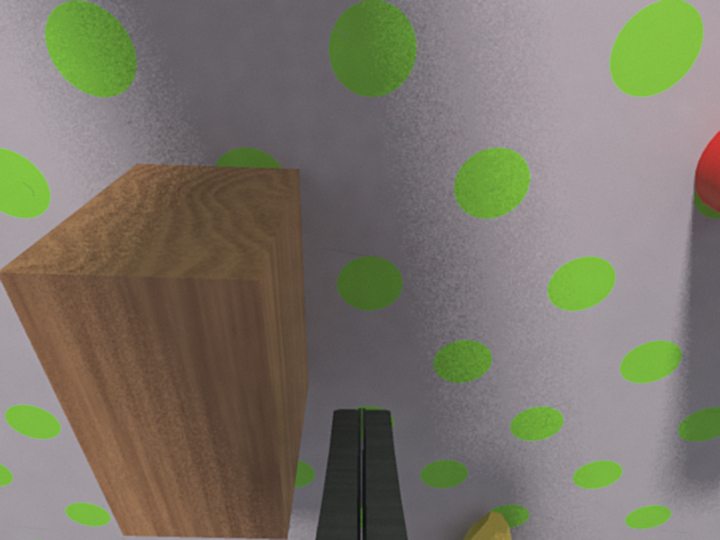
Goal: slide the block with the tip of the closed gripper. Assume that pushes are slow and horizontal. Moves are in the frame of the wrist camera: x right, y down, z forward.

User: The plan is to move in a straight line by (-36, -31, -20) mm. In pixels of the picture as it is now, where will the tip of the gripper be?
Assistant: (193, 299)

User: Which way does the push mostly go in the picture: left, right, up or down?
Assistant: left

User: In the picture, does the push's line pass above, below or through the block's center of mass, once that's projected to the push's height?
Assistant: Above it

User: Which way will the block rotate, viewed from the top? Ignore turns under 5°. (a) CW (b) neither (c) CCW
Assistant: c

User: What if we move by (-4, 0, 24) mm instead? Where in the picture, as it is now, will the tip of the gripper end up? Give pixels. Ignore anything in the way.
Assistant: (347, 391)
